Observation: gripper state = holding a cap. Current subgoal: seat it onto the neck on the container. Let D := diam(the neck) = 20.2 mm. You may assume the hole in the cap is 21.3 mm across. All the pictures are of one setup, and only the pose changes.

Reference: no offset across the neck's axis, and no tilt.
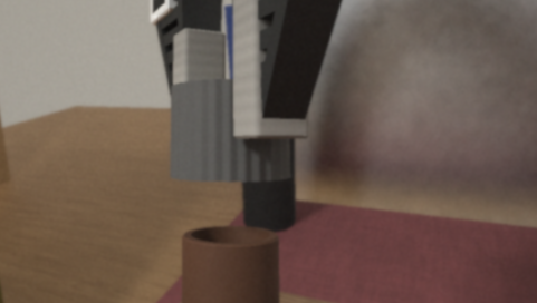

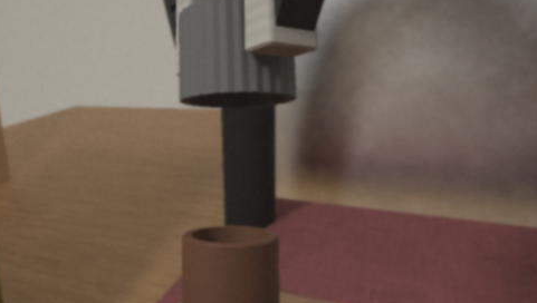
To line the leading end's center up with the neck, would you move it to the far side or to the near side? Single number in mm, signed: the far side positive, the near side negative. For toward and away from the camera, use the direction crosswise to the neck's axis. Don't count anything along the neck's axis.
-0.8
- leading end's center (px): [237, 100]
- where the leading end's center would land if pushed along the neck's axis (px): [238, 233]

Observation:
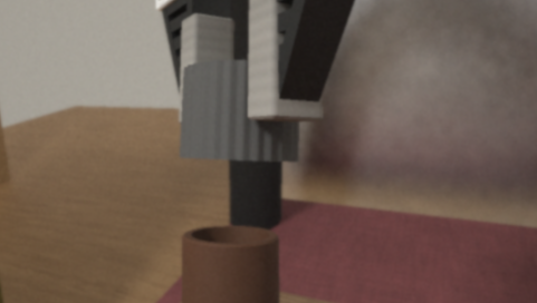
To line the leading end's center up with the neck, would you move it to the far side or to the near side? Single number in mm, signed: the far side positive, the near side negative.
-0.9
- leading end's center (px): [238, 159]
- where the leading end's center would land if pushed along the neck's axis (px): [239, 233]

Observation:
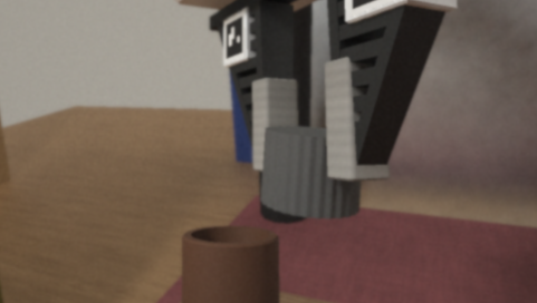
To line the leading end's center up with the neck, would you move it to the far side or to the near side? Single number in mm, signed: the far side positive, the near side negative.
-26.7
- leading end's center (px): [309, 203]
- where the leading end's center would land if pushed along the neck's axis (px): [309, 215]

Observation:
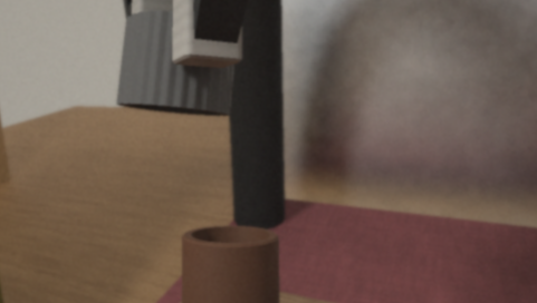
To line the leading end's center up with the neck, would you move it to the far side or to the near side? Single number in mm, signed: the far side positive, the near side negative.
-4.5
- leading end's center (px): [173, 110]
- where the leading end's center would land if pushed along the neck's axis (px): [172, 230]

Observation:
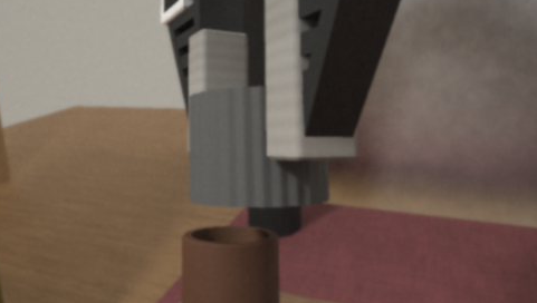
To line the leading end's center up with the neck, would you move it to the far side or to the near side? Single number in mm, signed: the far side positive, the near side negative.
11.9
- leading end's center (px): [258, 199]
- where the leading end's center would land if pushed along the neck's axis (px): [259, 247]

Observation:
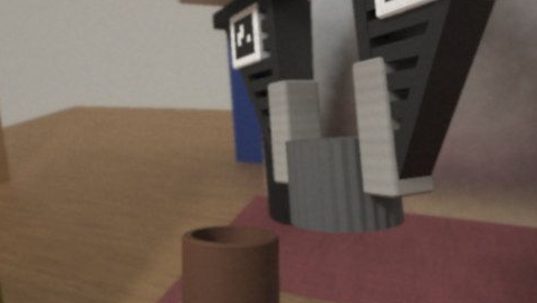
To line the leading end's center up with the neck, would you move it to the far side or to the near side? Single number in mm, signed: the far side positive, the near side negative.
-15.4
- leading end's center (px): [345, 220]
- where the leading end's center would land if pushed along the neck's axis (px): [346, 224]

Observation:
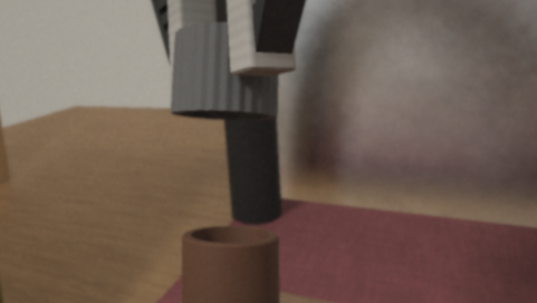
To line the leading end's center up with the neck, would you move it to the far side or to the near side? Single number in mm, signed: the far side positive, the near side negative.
-10.1
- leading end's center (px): [223, 115]
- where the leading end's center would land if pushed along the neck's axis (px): [224, 225]
